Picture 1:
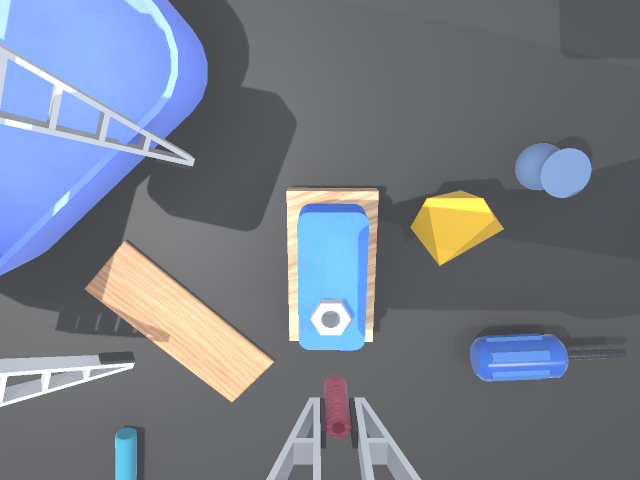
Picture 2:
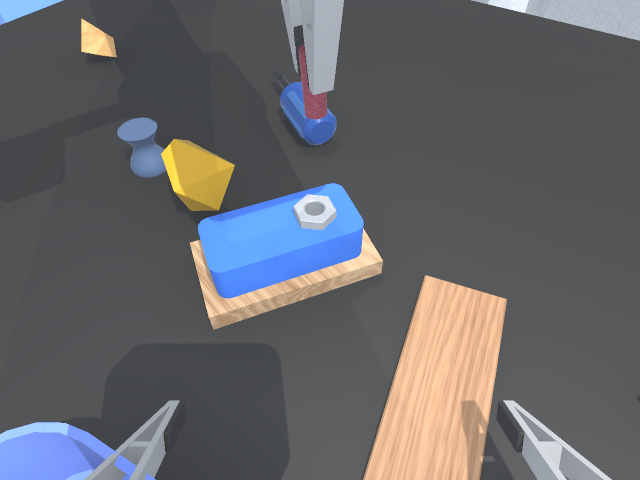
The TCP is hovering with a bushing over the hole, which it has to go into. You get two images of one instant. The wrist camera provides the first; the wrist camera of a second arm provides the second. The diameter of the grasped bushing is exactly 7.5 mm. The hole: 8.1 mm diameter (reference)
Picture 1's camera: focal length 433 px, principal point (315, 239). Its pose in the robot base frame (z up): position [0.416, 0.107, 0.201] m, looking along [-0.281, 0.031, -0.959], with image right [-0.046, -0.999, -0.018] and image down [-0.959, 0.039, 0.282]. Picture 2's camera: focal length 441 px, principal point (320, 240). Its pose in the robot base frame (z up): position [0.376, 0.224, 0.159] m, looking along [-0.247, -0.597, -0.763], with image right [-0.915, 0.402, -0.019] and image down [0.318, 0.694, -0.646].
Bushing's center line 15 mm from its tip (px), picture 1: (337, 412)
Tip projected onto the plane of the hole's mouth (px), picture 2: (318, 204)
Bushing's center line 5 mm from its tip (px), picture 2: (315, 99)

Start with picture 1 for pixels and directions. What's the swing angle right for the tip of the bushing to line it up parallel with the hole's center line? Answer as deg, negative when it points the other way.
1

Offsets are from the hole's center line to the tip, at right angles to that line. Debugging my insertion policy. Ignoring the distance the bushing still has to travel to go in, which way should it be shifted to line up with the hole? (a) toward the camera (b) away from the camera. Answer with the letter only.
a

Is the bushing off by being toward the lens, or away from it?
Away from the lens, 2.2 mm.
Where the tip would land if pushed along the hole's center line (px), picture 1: (332, 324)
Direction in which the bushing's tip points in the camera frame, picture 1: [0.00, -0.24, 0.97]
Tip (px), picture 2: (316, 112)

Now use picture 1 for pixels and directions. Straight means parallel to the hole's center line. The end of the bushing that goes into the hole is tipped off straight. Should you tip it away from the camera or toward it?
toward

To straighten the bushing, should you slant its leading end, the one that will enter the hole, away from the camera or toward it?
toward
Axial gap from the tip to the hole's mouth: 43.2 mm
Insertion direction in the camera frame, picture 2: [0.02, 0.65, 0.76]
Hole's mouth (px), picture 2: (314, 207)
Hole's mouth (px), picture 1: (330, 320)
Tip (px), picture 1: (335, 384)
